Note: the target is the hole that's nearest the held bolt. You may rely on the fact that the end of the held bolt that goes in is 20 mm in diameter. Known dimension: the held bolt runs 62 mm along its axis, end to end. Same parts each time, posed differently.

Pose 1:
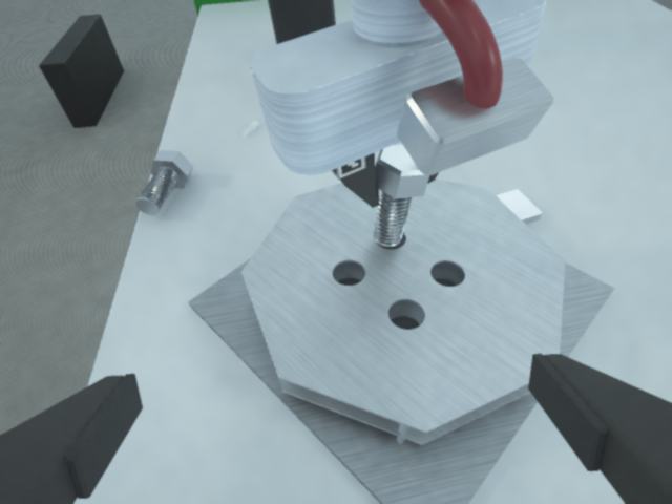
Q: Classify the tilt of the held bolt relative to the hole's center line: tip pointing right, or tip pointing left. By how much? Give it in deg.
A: left, 7.3 degrees

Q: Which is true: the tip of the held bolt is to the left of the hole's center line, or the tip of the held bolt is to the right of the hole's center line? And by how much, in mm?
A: left, 3 mm

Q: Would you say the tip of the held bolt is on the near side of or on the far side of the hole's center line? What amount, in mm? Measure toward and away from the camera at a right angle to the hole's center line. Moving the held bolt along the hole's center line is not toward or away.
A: near side, 4 mm

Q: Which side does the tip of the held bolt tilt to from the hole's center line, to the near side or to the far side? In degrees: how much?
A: near side, 5.2 degrees

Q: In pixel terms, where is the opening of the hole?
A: (390, 237)

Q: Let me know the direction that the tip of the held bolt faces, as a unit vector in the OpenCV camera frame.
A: [-0.10, 0.72, 0.69]

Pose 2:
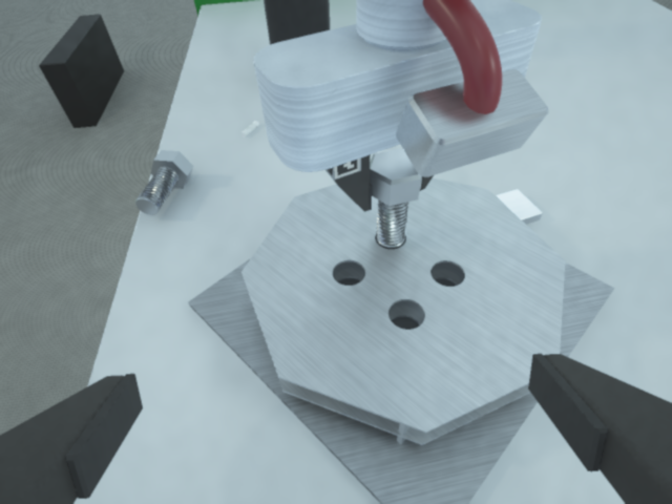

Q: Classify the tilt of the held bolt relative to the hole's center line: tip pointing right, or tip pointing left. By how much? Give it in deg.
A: 0.0 degrees

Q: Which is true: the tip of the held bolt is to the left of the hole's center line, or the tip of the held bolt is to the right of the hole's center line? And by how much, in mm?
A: 0 mm

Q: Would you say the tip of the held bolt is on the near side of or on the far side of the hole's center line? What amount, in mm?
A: 0 mm

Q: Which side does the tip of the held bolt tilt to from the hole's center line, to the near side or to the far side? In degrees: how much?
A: 0.0 degrees

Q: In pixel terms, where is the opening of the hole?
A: (390, 237)

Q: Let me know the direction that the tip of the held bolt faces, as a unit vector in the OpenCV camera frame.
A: [0.04, 0.67, 0.74]

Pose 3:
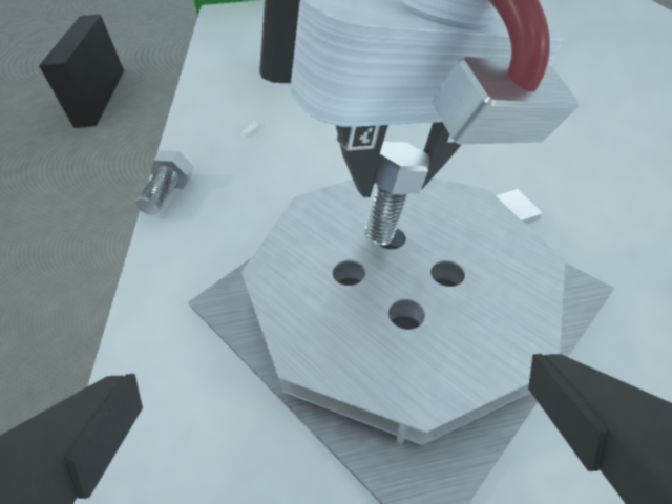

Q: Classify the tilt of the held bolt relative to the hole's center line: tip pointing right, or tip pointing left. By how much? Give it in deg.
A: left, 11.9 degrees

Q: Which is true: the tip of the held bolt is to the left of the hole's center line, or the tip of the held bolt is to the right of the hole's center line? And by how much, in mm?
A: left, 9 mm

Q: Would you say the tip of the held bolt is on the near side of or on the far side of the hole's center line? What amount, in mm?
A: near side, 6 mm

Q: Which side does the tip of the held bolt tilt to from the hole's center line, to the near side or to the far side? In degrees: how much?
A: near side, 8.3 degrees

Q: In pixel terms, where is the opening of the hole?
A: (390, 237)

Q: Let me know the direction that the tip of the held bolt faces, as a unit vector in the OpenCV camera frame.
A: [-0.18, 0.74, 0.64]

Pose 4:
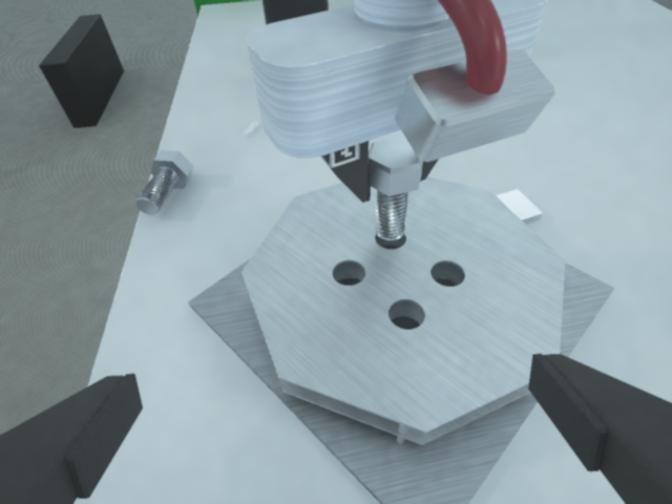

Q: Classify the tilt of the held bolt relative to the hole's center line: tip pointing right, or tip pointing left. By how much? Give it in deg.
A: left, 0.1 degrees

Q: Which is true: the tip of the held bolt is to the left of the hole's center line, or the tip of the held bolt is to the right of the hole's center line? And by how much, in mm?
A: left, 1 mm

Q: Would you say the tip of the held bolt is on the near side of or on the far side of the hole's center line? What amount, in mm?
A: near side, 2 mm

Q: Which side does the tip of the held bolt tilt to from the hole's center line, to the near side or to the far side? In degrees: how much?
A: near side, 0.2 degrees

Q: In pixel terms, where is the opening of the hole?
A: (390, 237)

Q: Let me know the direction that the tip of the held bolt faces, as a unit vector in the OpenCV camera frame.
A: [0.04, 0.68, 0.74]
